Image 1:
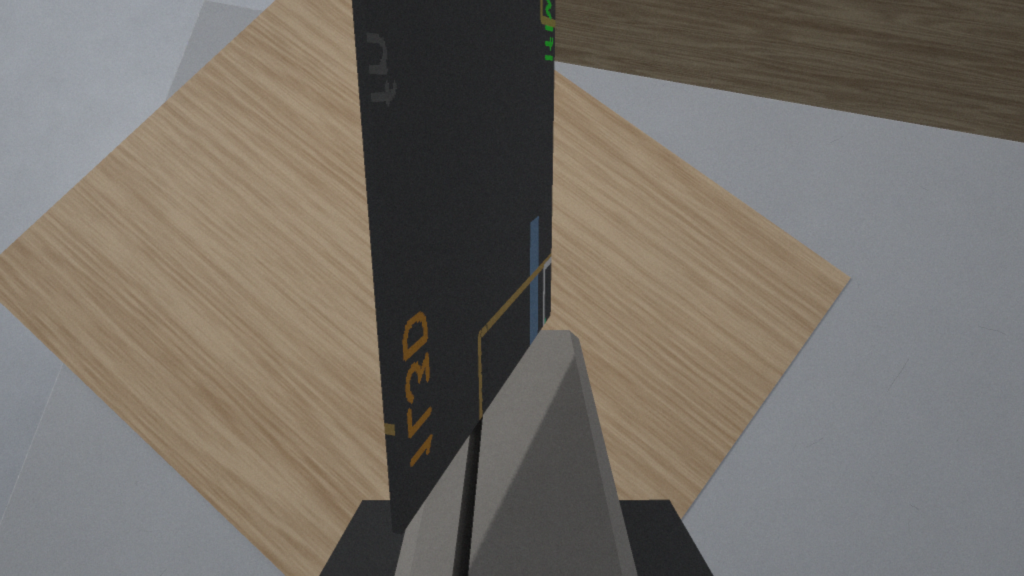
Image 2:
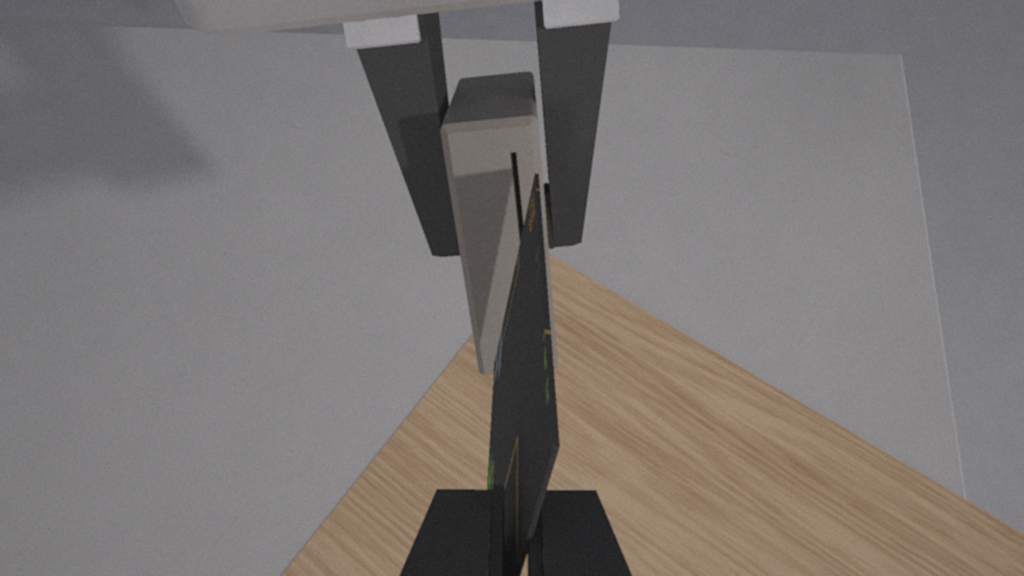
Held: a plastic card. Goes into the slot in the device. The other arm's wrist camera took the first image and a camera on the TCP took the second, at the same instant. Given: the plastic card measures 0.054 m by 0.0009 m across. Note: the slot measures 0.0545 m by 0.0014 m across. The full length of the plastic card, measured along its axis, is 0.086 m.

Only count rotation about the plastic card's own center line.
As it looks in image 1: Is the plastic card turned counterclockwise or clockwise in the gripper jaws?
clockwise
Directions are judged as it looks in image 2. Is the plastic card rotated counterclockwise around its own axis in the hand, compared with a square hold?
no
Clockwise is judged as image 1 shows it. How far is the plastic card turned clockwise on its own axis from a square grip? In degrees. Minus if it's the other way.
10.6
